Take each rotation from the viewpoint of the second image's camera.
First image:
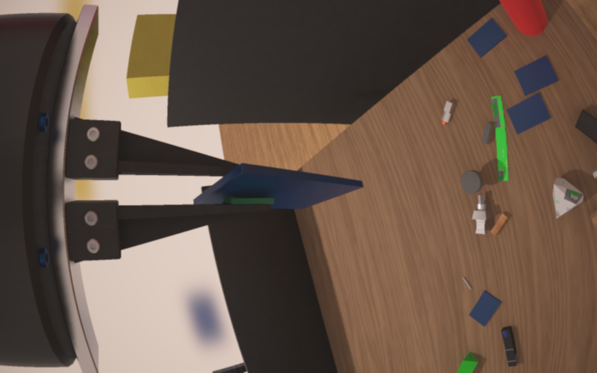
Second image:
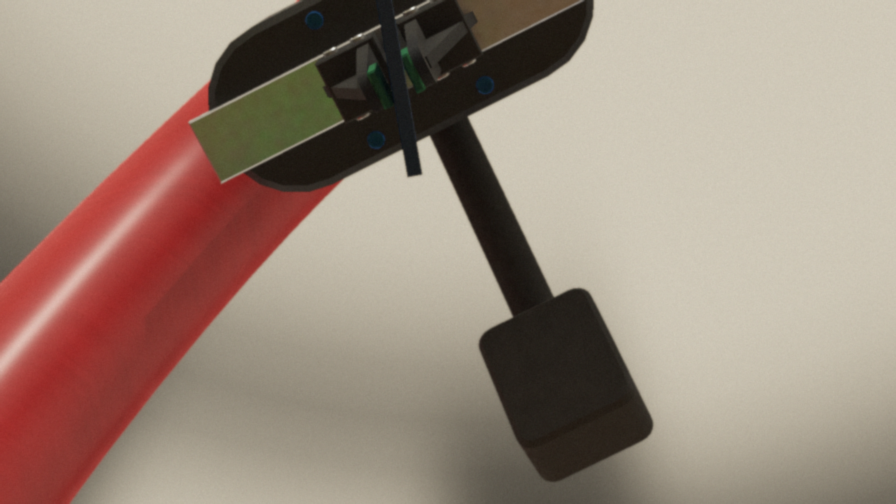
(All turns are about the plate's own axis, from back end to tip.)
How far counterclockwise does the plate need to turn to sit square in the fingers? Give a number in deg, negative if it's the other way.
17

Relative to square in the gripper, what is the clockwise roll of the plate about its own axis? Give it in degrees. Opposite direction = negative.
17
